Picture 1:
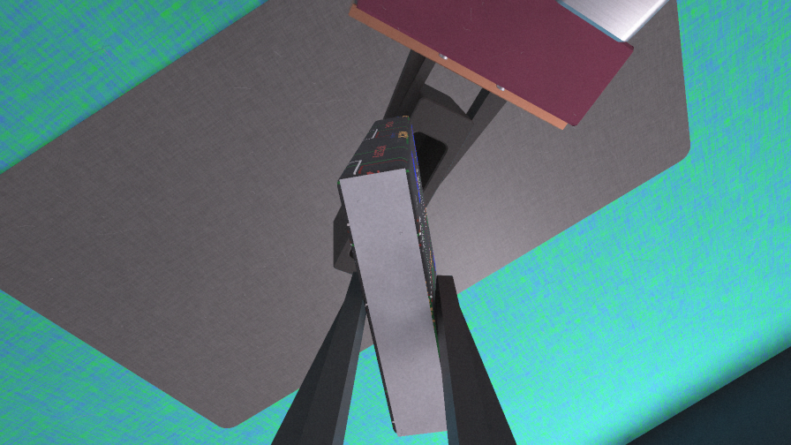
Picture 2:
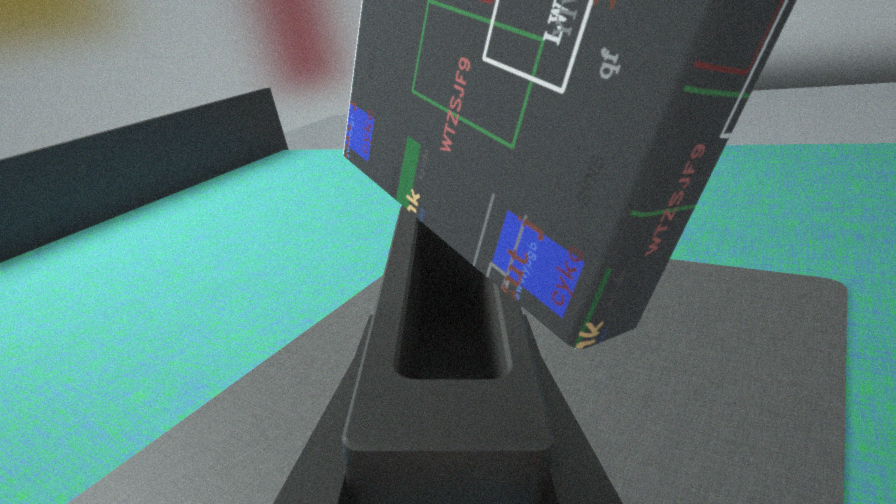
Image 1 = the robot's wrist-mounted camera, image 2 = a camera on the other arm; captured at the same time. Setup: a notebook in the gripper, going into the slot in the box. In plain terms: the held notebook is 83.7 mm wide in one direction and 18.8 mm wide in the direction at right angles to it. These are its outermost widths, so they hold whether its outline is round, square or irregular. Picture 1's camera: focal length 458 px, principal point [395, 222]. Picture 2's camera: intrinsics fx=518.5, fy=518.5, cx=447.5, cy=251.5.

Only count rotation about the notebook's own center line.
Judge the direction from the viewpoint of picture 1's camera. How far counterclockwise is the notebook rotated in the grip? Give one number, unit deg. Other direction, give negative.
12

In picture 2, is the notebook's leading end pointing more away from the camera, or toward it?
away
